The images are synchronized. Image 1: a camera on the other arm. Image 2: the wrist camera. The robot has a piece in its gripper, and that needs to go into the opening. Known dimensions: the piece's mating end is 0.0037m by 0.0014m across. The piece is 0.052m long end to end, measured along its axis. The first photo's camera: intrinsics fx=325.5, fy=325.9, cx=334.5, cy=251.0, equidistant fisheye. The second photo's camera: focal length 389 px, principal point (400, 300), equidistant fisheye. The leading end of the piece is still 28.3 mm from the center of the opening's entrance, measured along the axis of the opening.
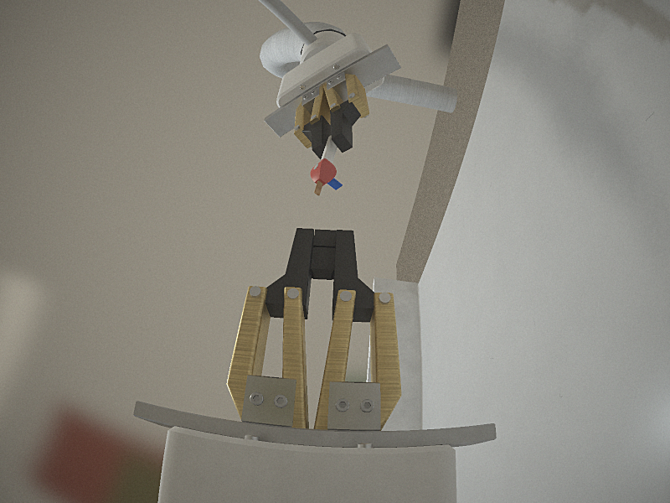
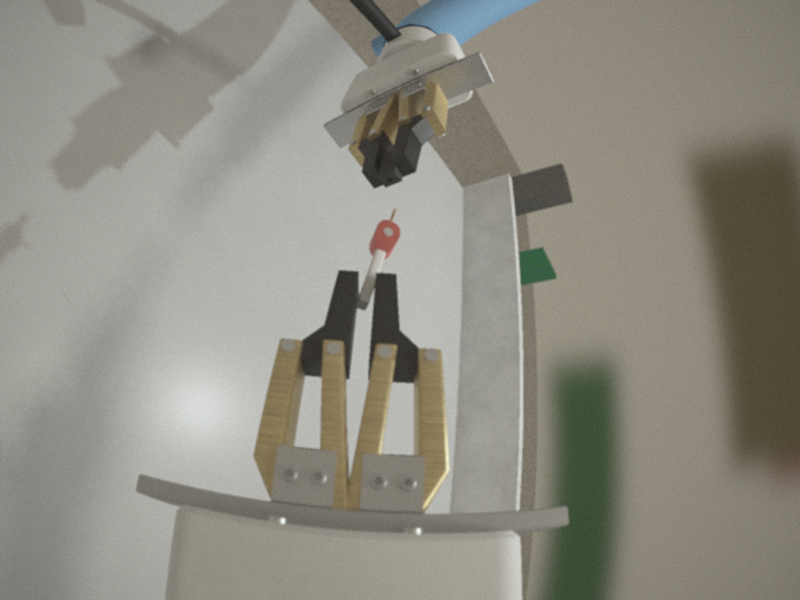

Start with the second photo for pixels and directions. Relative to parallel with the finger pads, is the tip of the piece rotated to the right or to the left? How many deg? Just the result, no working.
right, 11 deg
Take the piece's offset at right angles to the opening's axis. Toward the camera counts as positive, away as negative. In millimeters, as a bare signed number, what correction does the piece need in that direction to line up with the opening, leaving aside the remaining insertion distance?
-4
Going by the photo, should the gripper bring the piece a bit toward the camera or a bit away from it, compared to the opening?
A bit away from the camera, 4 mm.
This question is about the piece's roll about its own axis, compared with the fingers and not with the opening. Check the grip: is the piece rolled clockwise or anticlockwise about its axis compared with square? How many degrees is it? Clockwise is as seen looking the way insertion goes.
Unclear from this view: somewhere between 41 deg clockwise and 3 deg clockwise. A closer look or another angle would help.
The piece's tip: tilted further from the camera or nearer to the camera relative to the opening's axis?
nearer
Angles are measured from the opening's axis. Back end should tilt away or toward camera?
toward
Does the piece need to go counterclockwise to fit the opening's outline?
No
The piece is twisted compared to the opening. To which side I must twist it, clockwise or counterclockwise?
Clockwise
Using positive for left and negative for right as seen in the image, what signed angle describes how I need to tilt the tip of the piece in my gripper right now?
7°
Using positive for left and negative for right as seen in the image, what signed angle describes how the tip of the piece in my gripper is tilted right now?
-7°
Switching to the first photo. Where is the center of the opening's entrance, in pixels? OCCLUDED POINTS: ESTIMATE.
(325, 234)
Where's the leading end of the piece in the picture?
(316, 193)
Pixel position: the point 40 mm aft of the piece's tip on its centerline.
(330, 150)
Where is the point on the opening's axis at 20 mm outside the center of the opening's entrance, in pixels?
(327, 205)
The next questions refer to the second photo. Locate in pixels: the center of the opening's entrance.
(389, 179)
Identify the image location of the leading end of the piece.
(394, 211)
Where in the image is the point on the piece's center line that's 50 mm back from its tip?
(363, 299)
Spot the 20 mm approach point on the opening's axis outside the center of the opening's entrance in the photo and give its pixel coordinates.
(384, 204)
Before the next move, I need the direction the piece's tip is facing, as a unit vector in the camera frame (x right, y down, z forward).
[0.23, -0.81, 0.54]
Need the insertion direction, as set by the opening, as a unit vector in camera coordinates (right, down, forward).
[0.10, -0.81, 0.58]
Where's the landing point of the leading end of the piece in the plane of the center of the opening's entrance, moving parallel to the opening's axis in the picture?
(400, 175)
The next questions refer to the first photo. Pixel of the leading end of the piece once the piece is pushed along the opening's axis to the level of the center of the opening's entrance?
(312, 233)
